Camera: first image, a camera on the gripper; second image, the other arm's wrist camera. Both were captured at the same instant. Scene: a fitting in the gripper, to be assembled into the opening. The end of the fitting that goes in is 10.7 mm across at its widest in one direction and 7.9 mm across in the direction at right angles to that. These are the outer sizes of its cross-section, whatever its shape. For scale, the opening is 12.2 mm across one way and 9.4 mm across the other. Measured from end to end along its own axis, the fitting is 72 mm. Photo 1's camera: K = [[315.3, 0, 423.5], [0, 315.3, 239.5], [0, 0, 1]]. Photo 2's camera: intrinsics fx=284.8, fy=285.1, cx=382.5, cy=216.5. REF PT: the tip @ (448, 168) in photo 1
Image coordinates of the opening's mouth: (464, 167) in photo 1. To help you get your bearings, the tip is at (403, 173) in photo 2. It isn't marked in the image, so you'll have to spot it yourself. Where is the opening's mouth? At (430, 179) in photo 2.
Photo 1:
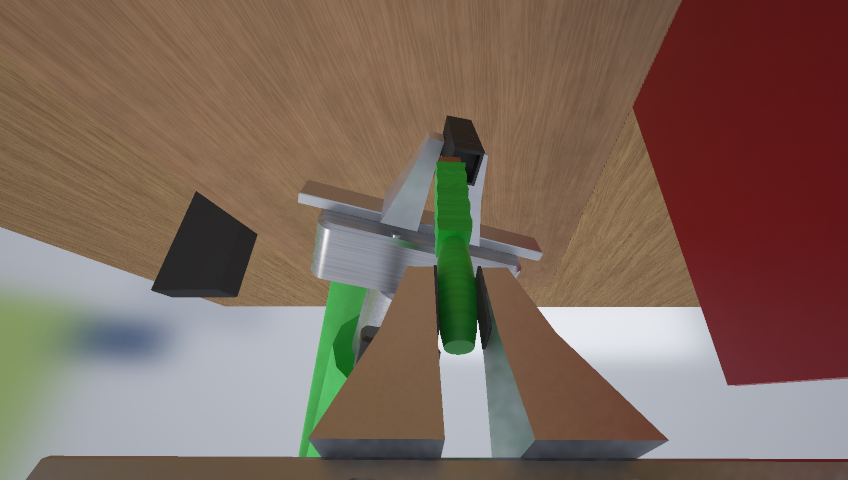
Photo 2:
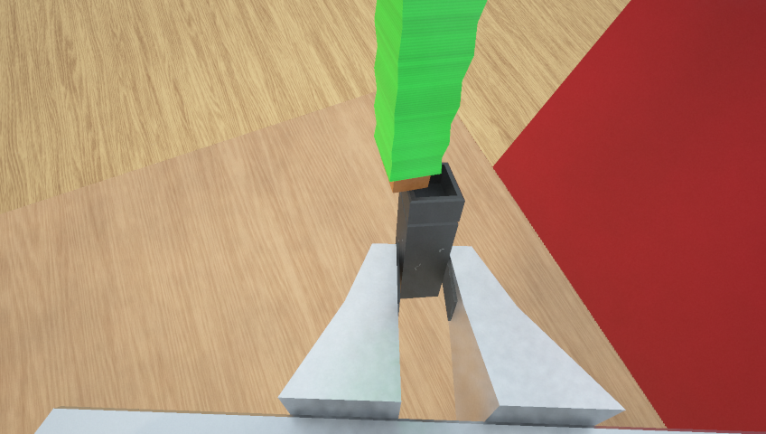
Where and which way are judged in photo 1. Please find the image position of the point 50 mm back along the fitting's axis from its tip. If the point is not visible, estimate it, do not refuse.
(454, 272)
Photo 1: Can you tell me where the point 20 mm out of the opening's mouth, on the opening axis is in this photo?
(471, 192)
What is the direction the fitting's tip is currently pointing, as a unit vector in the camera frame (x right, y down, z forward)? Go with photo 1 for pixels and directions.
[0.02, -0.75, 0.67]
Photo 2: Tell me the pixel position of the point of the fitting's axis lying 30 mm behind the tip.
(422, 23)
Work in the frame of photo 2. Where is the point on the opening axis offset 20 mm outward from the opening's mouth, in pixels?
(445, 92)
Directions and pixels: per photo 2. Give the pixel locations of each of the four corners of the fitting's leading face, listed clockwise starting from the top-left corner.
(381, 160), (412, 156), (426, 187), (393, 193)
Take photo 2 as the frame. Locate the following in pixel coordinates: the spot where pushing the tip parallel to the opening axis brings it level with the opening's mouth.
(402, 181)
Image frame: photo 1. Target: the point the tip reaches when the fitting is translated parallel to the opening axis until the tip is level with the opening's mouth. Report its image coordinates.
(448, 165)
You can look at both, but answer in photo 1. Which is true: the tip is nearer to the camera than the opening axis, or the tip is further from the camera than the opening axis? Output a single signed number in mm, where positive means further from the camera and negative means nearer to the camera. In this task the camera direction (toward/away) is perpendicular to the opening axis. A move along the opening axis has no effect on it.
-3
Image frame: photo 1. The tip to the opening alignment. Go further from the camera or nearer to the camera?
further
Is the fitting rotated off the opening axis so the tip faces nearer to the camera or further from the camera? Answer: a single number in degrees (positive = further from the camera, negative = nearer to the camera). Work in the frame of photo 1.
-9.4
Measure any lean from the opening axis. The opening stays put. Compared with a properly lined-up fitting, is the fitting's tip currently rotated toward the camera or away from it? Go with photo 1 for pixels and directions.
The tip is rotated 9.4° toward the camera.
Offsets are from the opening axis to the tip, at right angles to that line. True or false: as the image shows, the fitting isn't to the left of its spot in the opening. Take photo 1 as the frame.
False
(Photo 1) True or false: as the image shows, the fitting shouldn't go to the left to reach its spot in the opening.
True
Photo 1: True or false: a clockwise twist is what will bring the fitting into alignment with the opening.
True
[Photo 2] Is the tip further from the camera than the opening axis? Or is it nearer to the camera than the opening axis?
nearer
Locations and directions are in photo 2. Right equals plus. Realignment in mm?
6 mm
